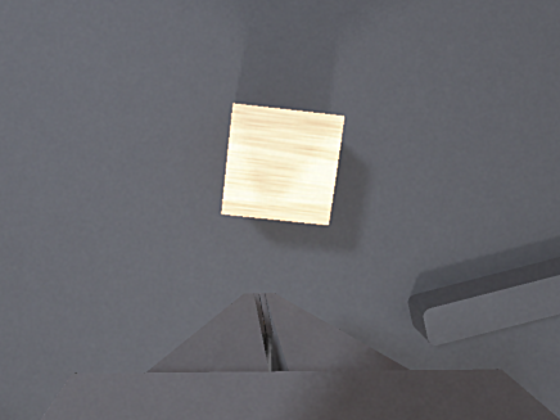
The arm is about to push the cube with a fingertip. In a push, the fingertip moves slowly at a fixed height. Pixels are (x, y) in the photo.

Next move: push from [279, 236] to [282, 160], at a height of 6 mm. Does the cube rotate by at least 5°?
Yes.
